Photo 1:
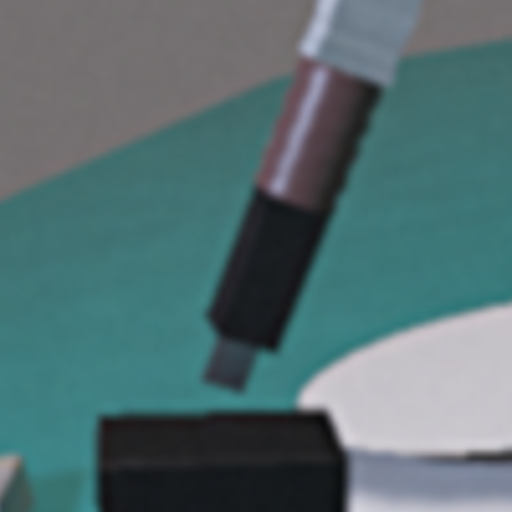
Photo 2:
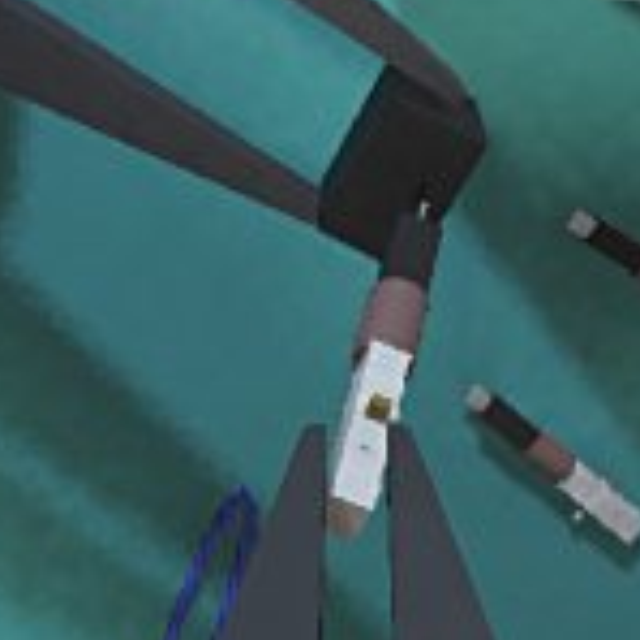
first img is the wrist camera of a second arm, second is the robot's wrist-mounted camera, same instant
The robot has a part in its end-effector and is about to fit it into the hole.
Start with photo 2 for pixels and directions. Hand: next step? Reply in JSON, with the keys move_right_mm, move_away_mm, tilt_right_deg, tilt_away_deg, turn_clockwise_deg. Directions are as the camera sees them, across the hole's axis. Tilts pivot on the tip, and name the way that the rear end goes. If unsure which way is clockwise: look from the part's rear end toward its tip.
{"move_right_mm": 0.0, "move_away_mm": -1.0, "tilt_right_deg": 13, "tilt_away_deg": -17, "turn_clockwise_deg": 7}
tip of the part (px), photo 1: [221, 387]
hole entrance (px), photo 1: [212, 425]
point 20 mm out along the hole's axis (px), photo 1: [208, 200]
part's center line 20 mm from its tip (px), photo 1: [303, 174]
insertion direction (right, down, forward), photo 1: [0.01, 0.94, 0.35]
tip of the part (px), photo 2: [421, 211]
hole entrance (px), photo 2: [419, 195]
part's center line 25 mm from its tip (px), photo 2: [387, 341]
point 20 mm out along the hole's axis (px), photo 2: [426, 251]
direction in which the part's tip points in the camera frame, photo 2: [0.21, -0.70, 0.68]
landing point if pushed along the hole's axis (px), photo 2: [420, 202]
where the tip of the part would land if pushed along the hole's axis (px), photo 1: [221, 422]
